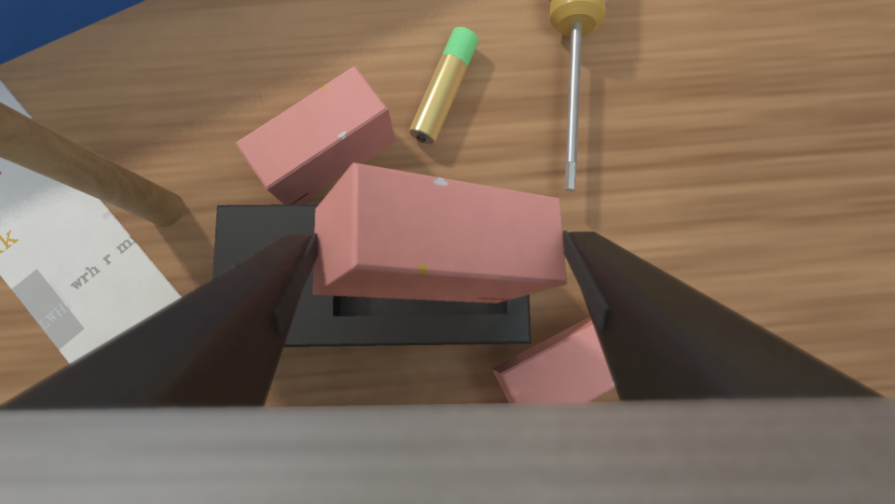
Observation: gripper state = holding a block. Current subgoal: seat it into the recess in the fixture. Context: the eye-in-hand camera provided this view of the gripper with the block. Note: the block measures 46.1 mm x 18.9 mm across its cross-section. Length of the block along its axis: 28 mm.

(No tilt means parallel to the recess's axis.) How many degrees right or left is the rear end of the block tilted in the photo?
27° right.
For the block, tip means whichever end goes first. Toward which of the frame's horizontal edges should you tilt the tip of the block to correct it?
Toward the top edge
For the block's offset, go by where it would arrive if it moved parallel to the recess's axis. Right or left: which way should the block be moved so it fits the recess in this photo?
right
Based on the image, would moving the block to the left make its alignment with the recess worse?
Yes
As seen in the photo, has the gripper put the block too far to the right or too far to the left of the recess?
It has put it too far to the left.
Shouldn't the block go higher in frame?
No
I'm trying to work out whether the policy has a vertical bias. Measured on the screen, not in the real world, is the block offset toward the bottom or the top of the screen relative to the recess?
Top
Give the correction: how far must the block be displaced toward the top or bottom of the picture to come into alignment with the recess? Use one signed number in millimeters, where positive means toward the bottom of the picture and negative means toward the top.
+1 mm
